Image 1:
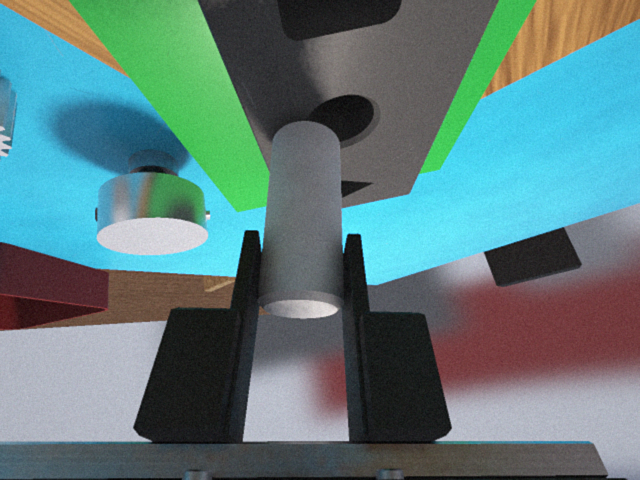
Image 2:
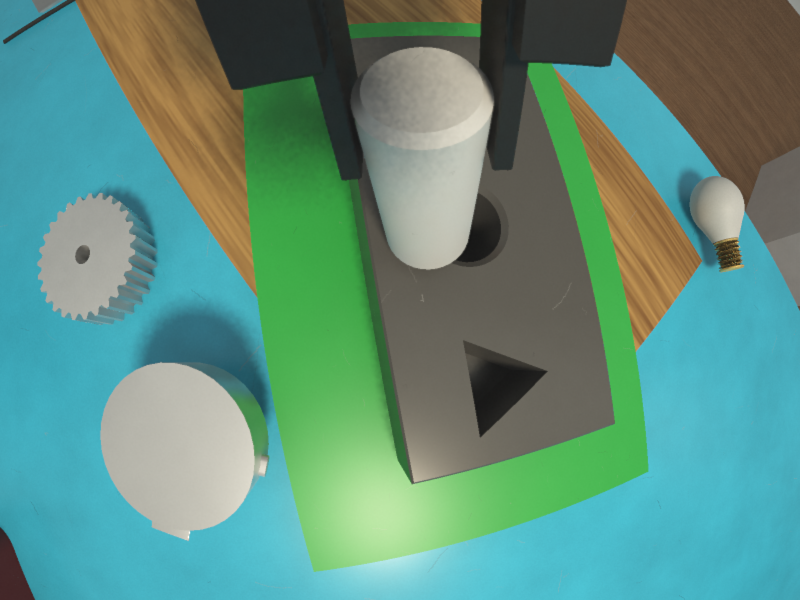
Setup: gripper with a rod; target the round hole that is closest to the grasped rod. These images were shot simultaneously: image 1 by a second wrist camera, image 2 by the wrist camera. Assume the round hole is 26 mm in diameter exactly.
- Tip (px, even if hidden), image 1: [306, 143]
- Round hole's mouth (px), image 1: [341, 125]
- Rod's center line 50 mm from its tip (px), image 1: [302, 265]
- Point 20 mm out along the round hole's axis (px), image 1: [353, 170]
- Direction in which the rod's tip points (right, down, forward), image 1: [0.01, -0.89, 0.45]
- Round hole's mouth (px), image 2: [466, 222]
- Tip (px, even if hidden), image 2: [427, 232]
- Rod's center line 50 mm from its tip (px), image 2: [423, 133]
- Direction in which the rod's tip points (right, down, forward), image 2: [0.08, 0.25, 0.97]
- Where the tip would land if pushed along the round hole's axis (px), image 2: [425, 235]
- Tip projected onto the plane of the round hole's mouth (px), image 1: [305, 137]

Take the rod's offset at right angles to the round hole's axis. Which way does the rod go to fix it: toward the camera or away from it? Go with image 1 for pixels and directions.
Toward the camera, 1 mm.

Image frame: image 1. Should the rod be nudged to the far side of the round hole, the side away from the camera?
No

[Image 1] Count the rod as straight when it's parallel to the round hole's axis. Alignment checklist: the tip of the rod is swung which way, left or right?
right

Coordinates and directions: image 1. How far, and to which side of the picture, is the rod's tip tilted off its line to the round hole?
10° to the right

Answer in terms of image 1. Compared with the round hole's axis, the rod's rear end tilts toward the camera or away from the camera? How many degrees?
Toward, 10°
